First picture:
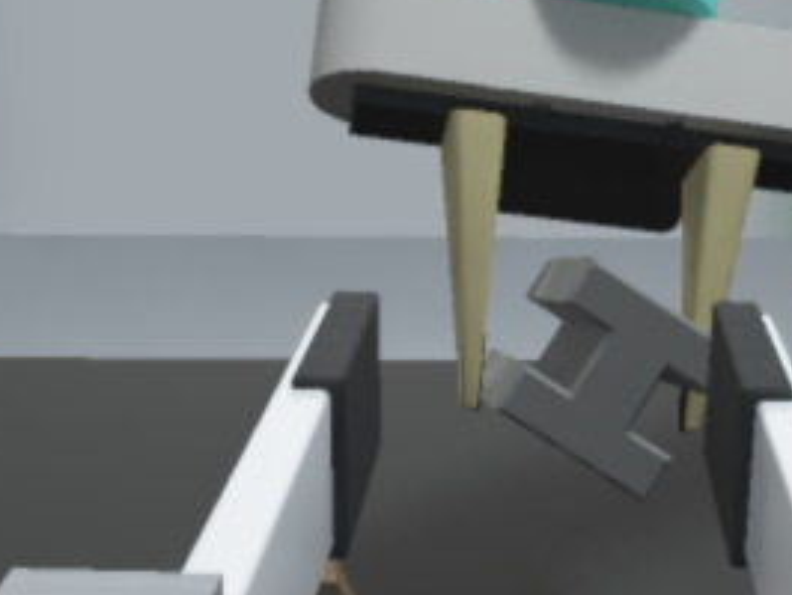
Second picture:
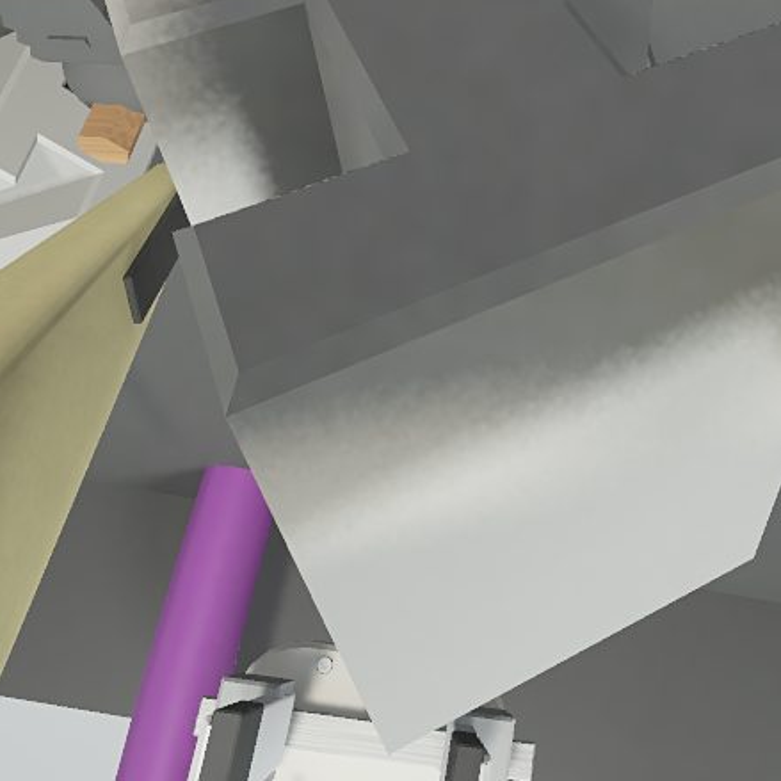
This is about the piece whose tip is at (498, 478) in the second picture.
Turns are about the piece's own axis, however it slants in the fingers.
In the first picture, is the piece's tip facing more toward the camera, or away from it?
Toward
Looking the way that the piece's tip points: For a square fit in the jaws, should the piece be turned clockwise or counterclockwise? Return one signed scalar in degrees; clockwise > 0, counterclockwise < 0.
+26
